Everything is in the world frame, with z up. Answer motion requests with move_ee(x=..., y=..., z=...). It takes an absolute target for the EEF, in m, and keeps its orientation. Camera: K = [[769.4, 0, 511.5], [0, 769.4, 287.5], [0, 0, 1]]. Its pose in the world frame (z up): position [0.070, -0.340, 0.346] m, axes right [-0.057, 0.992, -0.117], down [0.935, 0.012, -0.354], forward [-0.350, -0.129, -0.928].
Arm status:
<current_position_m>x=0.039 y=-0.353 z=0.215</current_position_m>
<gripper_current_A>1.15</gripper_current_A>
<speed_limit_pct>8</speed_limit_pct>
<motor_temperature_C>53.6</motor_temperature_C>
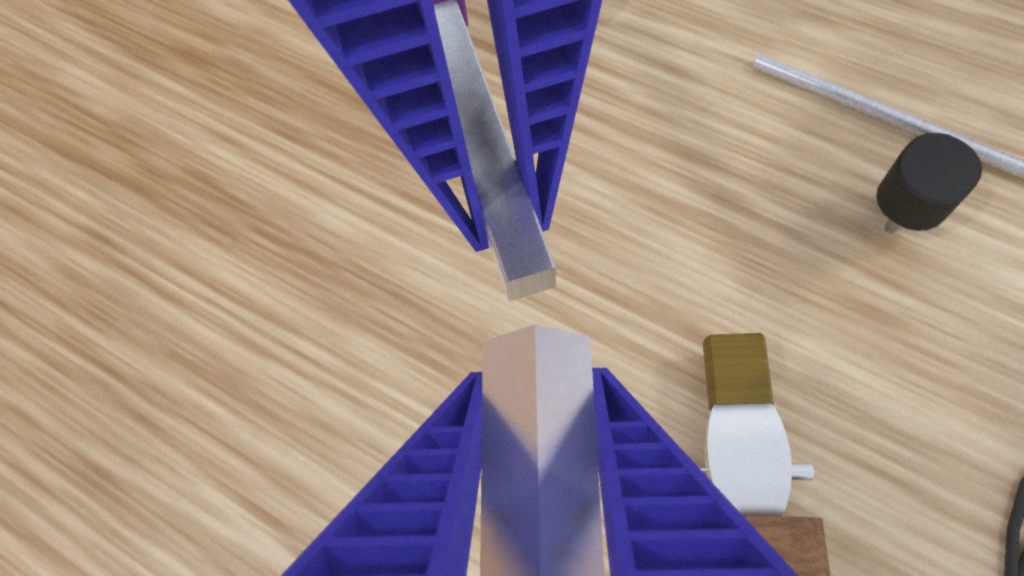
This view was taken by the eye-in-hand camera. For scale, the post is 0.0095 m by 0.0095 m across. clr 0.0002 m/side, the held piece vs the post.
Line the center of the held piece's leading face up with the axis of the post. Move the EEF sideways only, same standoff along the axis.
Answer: move_ee(x=0.038, y=-0.350, z=0.212)

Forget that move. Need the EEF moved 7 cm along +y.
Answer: move_ee(x=0.039, y=-0.283, z=0.215)
